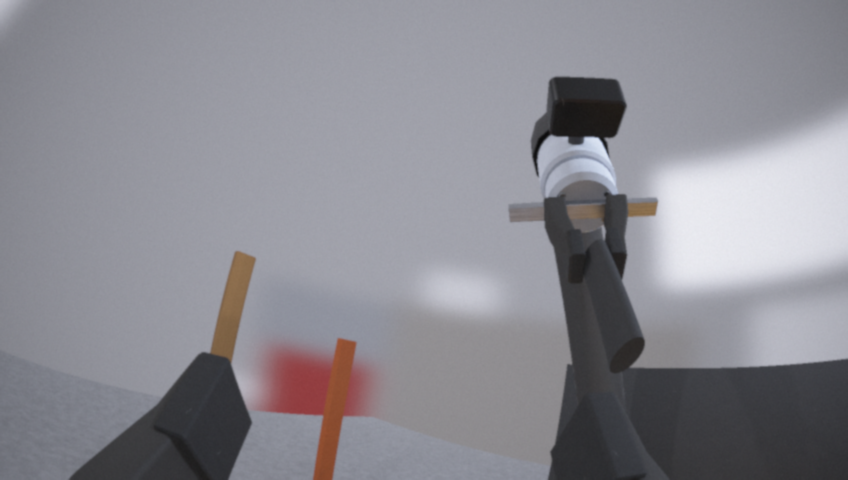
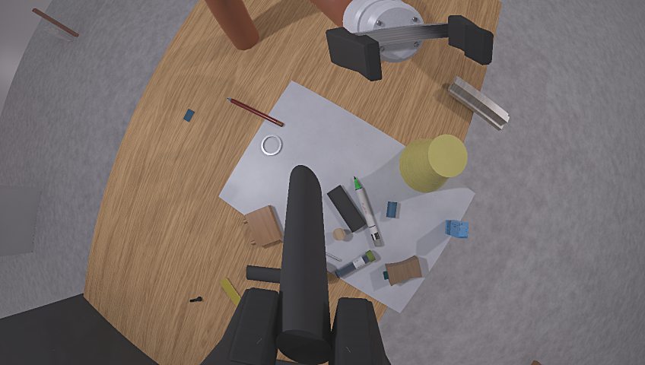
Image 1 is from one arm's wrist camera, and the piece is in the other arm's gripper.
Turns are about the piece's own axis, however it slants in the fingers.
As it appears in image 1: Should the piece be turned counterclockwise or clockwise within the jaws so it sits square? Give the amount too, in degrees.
17 degrees counterclockwise

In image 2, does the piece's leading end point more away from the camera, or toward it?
away

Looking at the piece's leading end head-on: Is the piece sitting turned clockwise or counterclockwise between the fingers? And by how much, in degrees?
17 degrees clockwise
